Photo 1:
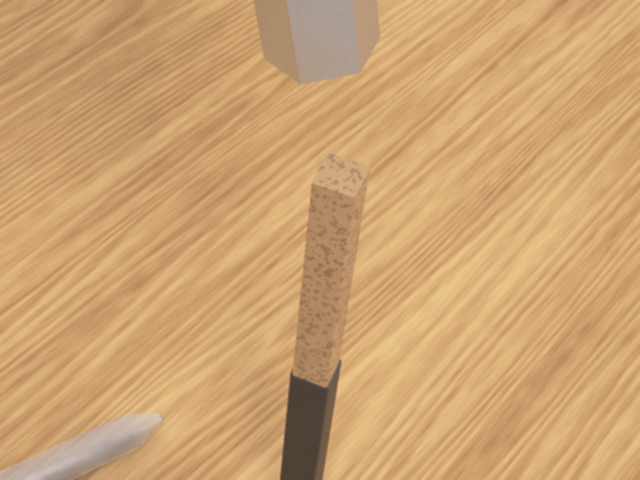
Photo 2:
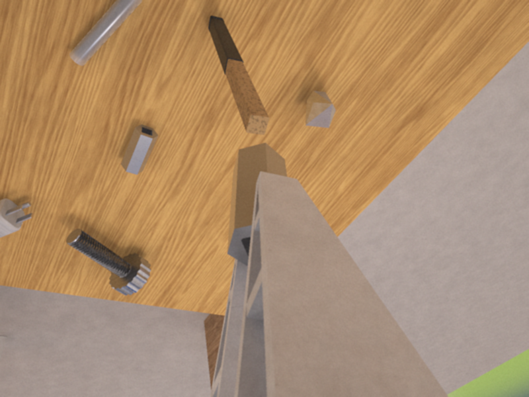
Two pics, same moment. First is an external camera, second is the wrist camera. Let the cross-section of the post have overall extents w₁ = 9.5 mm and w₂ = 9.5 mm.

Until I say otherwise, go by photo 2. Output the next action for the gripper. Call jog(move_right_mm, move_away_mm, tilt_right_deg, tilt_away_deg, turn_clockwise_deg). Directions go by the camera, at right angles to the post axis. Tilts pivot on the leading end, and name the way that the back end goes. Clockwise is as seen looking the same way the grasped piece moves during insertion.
jog(5.9, 2.4, 10, 6, 31)
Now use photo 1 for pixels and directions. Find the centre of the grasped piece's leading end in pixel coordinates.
(322, 49)
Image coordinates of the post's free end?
(341, 174)
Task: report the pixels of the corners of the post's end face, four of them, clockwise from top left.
(328, 152), (370, 167), (354, 197), (310, 182)
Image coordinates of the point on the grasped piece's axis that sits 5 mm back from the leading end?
(319, 26)
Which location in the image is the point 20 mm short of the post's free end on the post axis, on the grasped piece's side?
(350, 103)
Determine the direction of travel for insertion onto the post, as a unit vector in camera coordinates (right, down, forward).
[-0.07, 0.64, 0.77]
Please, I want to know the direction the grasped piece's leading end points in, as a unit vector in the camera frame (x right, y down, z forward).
[0.11, 0.69, 0.71]
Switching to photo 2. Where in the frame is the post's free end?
(257, 125)
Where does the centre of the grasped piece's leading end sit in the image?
(258, 165)
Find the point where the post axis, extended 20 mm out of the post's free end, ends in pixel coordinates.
(267, 148)
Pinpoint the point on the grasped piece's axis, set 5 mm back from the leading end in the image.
(258, 172)
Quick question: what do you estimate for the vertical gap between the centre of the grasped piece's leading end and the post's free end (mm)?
32
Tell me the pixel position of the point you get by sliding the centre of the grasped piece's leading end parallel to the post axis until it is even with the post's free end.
(244, 125)
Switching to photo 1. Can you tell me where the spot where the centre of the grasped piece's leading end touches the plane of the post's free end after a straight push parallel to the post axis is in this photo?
(310, 168)
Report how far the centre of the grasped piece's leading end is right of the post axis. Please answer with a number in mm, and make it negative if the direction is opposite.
-6
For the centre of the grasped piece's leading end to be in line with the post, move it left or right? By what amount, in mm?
6 mm right
